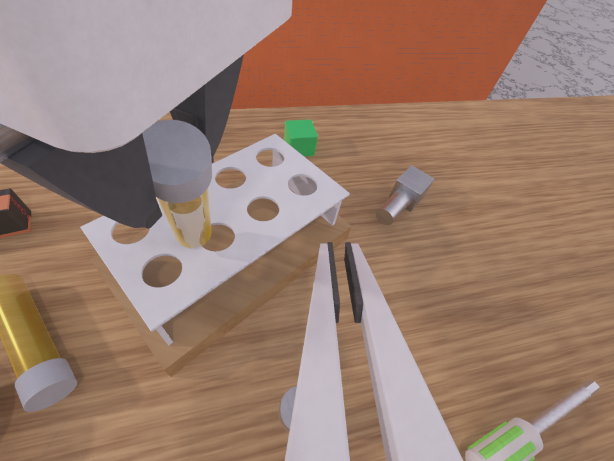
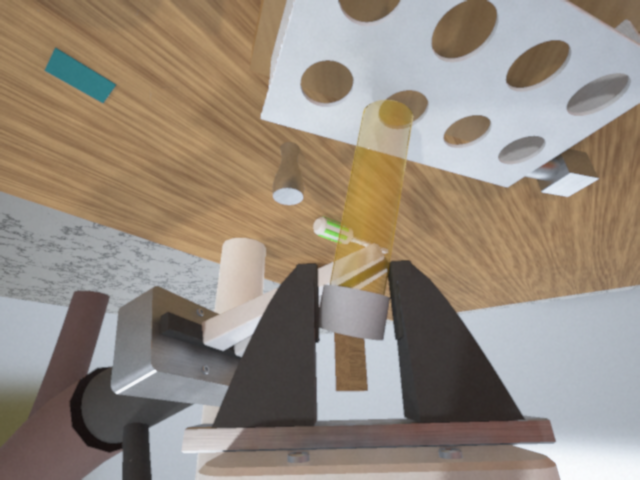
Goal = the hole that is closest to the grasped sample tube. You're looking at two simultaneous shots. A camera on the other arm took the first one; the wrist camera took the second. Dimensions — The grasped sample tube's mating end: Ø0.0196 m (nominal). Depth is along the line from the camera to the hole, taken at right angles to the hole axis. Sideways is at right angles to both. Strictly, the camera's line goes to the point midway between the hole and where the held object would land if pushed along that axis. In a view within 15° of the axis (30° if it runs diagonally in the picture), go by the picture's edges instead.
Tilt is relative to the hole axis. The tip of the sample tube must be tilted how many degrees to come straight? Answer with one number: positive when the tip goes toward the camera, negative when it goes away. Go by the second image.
-10°

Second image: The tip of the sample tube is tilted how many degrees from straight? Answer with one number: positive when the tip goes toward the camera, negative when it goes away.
+10°

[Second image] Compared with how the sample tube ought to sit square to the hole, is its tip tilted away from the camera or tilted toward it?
Toward it

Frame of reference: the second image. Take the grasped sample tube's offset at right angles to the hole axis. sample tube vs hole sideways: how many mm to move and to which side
6.1 mm, right

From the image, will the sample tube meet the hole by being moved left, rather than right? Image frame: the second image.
No

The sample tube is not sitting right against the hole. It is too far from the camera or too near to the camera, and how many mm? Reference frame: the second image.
Too near to the camera, by 10.4 mm.

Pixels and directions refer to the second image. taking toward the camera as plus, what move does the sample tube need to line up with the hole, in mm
-10.4 mm

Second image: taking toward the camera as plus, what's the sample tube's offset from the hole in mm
+10.4 mm

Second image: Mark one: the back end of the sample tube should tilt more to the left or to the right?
right
